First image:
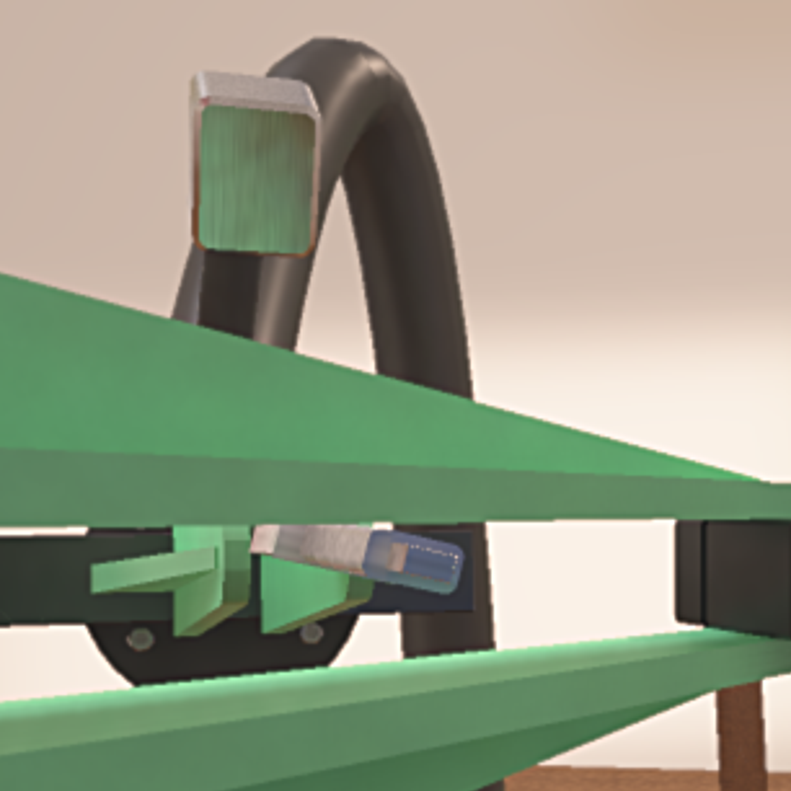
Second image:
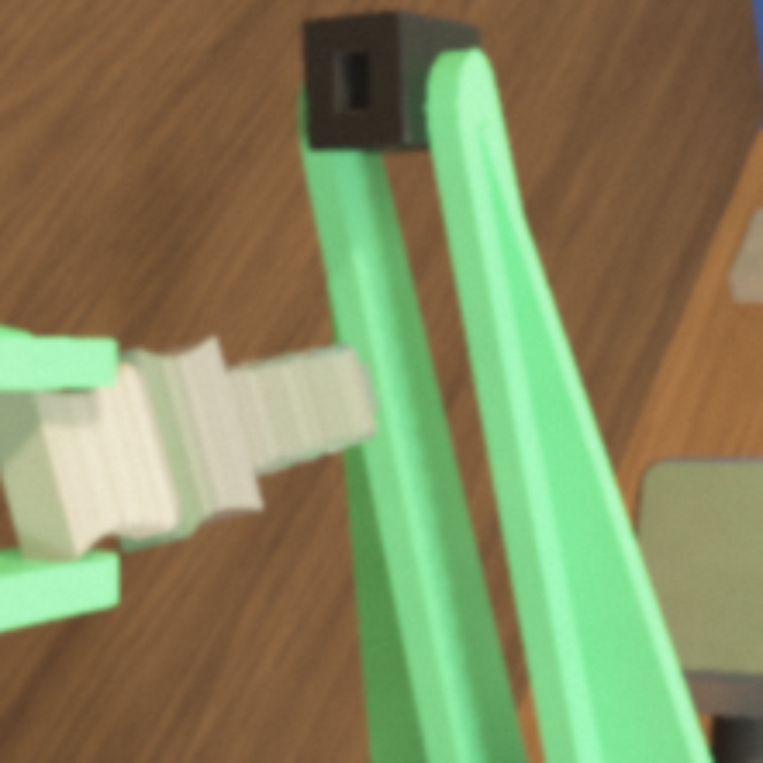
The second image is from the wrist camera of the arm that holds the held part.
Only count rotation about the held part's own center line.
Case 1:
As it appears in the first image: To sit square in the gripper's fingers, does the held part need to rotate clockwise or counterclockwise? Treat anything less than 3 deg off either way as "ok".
counterclockwise
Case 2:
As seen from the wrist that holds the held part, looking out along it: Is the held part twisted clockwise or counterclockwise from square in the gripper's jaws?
counterclockwise
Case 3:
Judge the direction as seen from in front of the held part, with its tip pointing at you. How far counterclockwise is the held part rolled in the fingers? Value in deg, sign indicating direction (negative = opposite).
-14
